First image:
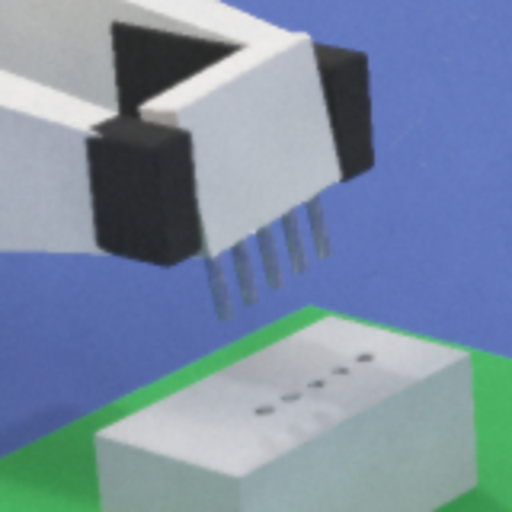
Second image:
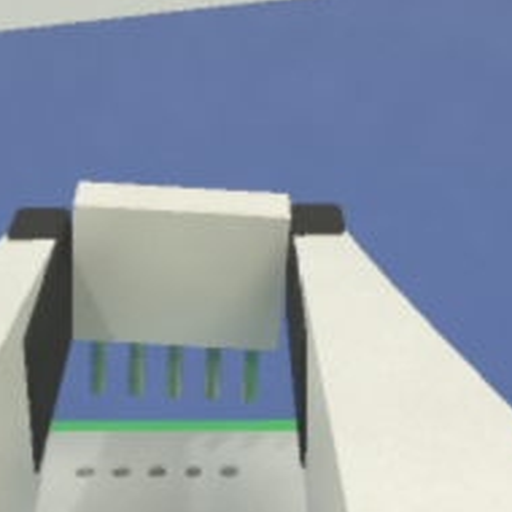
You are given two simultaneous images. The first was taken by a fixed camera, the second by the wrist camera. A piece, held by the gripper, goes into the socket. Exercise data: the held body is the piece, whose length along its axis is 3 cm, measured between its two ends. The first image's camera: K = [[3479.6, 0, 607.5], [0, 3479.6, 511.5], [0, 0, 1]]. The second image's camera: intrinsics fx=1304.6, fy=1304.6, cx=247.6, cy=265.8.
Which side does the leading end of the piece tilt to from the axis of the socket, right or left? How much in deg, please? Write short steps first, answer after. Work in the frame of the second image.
Leading end at (172, 394)
20 mm back along its center line: (179, 265)
If it were straight, that would be at (167, 257)
The difference has a component of 11.4 px right
At about 7.83 px/mm, that's 11.4 / 7.83 = 1.5 mm
Its tail end leans asin(1.5 / 20) = 4° that way, so its leading end points left
=> left, 4°

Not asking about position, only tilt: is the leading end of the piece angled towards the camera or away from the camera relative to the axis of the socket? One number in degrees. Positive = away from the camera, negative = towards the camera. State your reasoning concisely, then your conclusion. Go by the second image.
Leading end at (172, 394)
20 mm back along its center line: (179, 265)
If it were straight, that would be at (167, 257)
The difference has a component of 7.4 px towards the camera
At about 3.0 px/mm, that's 7.4 / 3.0 = 2.5 mm
Its tail end leans asin(2.5 / 20) = 7° that way, so its leading end points away from the camera
=> 7

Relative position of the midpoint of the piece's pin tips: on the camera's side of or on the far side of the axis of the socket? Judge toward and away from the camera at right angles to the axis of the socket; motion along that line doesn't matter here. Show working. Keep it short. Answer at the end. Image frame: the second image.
The second image: leading end at (172, 394), socket at (157, 470)
The first image: leading end at (276, 286), socket at (315, 383)
Let g be the gap along the axis, d the offset away from the second image's camera, and s the offset to the right in the second image
s ≈ 2.6 mm
In the second image it looks 10.0 mm out along the axis: 0.85 g + 0.52 d = 10.0
In the first image it looks 12.7 mm out along the axis: 0.92 g - 0.24 d - 0.32 s = 12.7
Solving: g = 13.8 mm, d = -3.4 mm
=> camera's side
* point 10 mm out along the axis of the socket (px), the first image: (310, 312)
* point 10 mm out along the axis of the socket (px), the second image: (154, 408)
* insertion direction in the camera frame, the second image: [0.01, 0.92, 0.39]
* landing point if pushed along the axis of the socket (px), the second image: (176, 482)
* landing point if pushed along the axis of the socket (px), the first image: (283, 385)

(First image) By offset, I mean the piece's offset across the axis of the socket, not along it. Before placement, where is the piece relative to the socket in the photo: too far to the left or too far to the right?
It's too far to the left.
